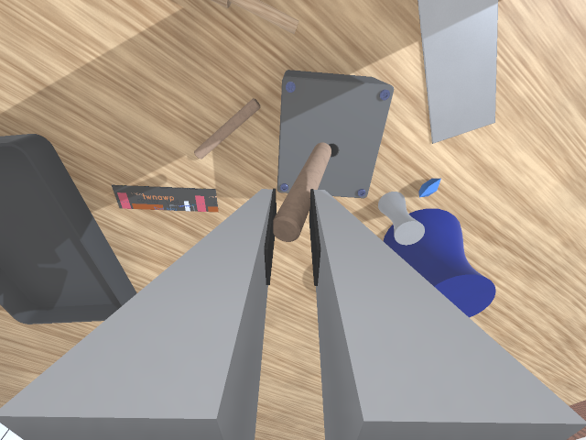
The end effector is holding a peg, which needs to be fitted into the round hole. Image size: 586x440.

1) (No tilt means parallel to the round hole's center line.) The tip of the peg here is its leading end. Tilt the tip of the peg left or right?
Left
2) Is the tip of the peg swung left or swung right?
It's swung right.
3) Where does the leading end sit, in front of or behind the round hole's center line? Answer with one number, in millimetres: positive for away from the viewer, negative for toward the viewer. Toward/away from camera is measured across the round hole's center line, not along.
-20.9
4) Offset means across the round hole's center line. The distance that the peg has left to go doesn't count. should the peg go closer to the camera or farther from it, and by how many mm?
farther from the camera, 20.9 mm
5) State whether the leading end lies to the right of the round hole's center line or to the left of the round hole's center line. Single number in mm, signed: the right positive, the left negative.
-4.8
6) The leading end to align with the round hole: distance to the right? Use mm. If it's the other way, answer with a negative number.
4.8
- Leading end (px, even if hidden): (322, 151)
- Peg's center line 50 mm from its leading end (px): (300, 198)
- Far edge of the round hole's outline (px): (333, 157)
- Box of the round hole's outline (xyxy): [324, 144, 338, 157]
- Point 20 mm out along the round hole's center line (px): (334, 161)
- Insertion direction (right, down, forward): [0.01, -0.55, 0.84]
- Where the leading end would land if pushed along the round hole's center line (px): (315, 124)
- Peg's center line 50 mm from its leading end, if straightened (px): (335, 199)
